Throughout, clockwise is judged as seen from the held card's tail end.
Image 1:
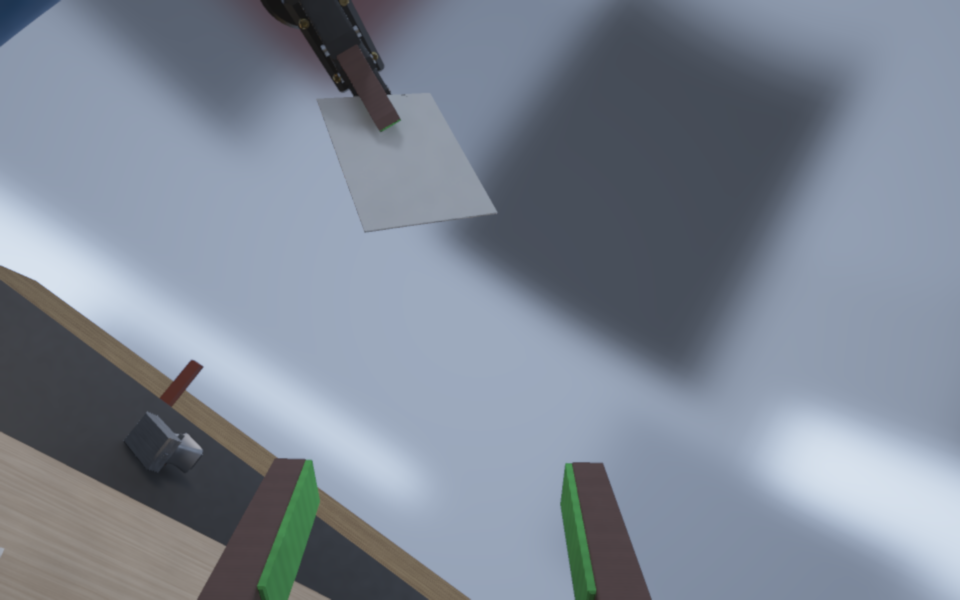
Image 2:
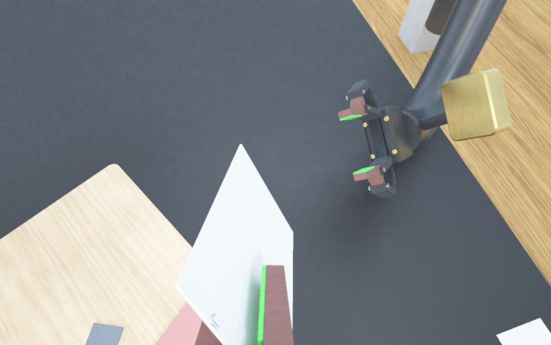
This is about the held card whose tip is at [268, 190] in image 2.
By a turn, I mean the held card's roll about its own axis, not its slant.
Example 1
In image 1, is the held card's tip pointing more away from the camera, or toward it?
Toward
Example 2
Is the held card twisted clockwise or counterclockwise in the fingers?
Counterclockwise
